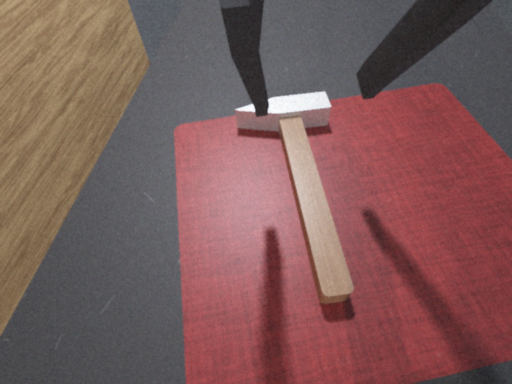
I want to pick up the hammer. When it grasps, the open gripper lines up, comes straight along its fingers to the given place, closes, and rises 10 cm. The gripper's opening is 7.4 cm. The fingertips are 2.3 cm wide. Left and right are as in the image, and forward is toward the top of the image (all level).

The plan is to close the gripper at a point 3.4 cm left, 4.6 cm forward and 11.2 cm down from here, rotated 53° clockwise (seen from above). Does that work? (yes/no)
no
